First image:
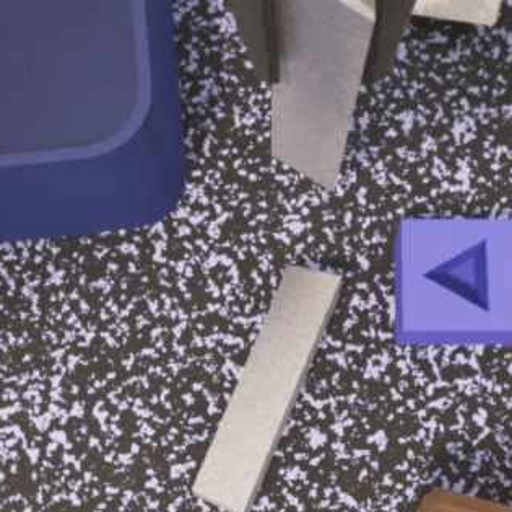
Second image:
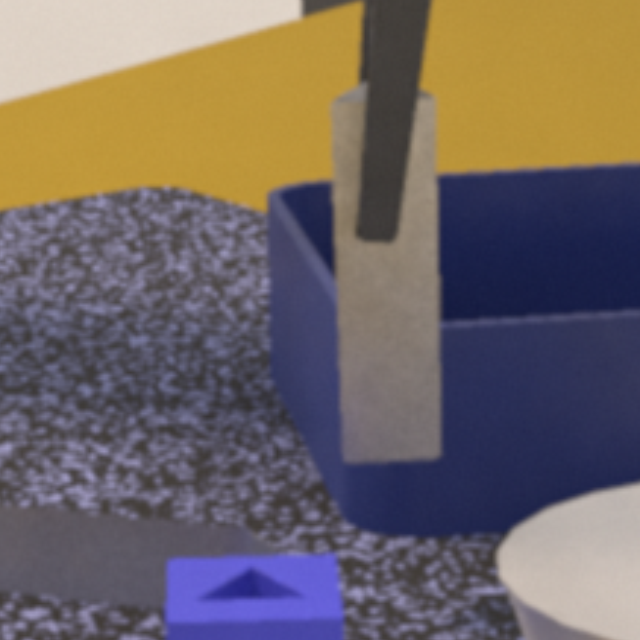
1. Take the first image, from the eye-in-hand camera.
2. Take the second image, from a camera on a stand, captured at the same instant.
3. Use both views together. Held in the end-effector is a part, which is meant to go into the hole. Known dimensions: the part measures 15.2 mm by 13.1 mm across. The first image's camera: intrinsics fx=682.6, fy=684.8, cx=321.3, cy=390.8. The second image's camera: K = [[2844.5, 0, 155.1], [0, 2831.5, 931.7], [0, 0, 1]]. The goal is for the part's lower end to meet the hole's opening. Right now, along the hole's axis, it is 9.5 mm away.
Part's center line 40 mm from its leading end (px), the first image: [329, 42]
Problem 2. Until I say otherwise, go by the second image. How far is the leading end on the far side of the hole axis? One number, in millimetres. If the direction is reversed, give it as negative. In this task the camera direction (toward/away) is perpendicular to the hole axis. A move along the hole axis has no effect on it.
34
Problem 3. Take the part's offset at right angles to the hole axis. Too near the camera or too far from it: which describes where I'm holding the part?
Too far from it.
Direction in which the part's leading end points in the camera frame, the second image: [0.07, 0.86, 0.51]
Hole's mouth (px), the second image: [253, 587]
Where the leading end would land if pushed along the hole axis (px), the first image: [313, 178]
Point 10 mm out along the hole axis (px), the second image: [251, 522]
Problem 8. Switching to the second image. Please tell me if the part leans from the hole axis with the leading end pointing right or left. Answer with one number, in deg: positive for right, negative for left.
2
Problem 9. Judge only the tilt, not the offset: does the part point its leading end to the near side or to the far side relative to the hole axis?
Far side
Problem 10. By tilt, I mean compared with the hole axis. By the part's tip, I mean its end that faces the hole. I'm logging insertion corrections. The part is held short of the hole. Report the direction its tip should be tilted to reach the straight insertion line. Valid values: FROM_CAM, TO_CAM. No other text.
TO_CAM
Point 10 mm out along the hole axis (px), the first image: [476, 259]
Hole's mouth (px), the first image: [465, 274]
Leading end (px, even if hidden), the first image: [312, 158]
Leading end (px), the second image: [390, 453]
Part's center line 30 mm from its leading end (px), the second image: [385, 267]
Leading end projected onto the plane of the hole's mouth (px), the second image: [390, 512]
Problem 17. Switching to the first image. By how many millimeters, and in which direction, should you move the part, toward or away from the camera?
13 mm toward the camera
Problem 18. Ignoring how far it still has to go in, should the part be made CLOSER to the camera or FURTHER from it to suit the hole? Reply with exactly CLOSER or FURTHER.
CLOSER
